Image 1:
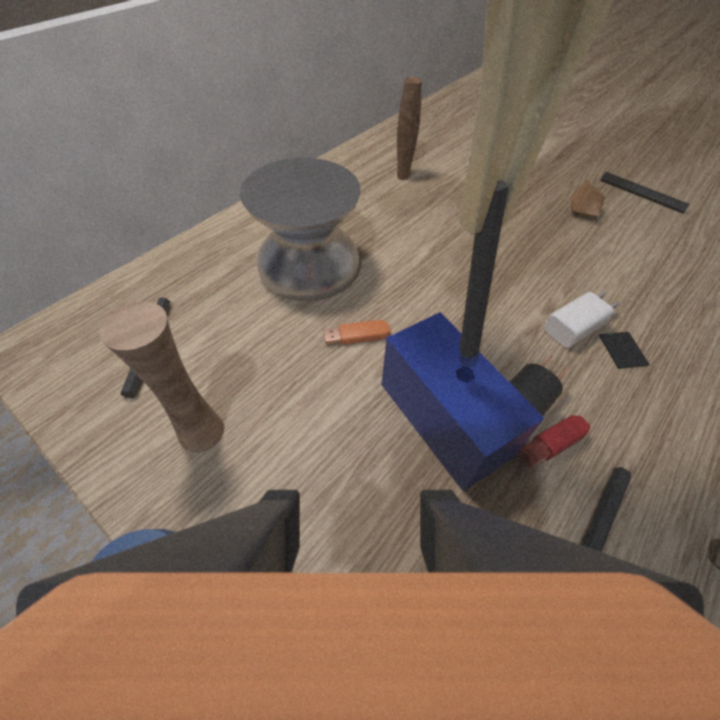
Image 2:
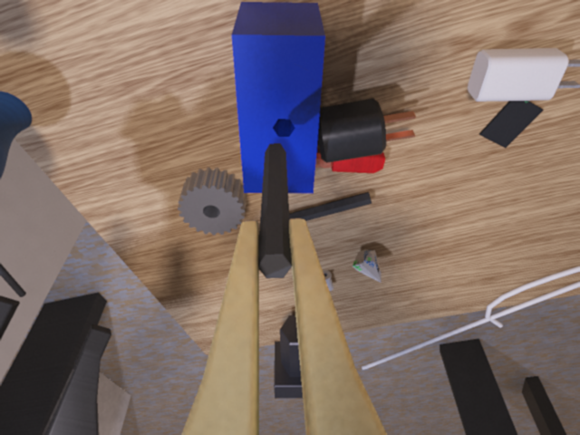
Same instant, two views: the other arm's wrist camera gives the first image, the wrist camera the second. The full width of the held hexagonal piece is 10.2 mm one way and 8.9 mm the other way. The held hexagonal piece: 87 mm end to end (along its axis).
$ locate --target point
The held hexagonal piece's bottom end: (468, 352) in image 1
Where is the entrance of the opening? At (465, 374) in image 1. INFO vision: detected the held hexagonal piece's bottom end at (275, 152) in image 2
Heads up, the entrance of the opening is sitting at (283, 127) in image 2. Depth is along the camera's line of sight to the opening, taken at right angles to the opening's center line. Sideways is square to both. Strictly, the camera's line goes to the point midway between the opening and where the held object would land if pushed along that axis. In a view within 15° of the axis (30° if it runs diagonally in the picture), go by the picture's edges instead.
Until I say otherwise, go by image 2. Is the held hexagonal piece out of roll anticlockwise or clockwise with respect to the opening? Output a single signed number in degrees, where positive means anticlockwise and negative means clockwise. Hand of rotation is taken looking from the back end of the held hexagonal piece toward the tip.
1.3
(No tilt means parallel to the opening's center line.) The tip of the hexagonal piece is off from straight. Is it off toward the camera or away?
away
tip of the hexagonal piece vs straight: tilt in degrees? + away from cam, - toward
+10.7°
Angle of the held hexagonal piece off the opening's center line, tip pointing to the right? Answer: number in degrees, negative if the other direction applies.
-0.7
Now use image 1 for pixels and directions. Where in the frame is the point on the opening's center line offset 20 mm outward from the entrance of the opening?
(473, 353)
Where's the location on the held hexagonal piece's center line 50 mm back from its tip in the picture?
(481, 268)
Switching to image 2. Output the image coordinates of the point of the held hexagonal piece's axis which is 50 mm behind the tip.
(275, 204)
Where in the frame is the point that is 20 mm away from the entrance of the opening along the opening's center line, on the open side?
(283, 148)
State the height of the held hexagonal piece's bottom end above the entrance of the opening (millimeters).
23.5 mm
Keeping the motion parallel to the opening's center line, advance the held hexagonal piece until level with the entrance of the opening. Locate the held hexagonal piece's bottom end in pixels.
(276, 127)
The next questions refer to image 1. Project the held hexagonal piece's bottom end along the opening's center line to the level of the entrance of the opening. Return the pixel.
(459, 377)
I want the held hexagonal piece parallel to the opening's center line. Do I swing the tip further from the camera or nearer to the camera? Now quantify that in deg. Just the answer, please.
further, 6.6°
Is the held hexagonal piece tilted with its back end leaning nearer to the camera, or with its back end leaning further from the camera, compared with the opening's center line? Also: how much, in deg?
further, 6.6°
